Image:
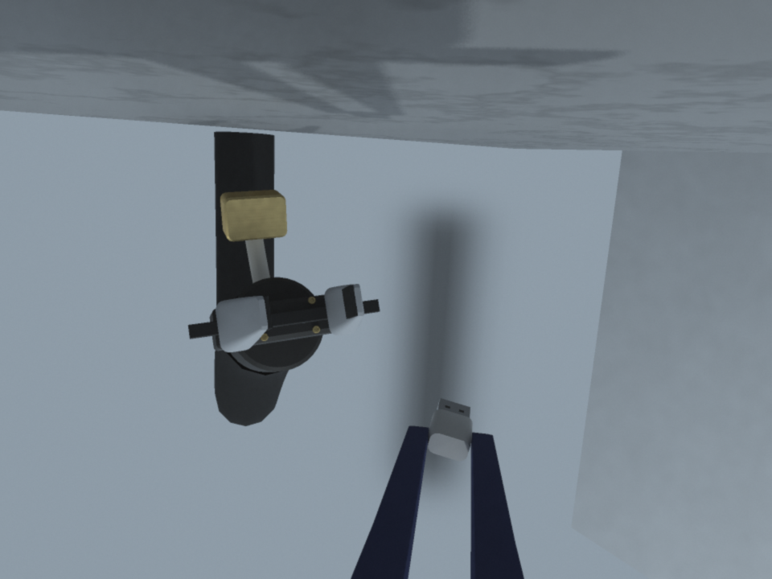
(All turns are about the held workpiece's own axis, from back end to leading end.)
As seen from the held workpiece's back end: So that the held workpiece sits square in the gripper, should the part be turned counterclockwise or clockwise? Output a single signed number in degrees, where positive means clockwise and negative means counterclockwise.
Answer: -11.2
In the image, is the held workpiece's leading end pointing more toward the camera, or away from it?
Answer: Away
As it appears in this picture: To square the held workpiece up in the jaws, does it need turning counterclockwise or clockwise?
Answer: Counterclockwise
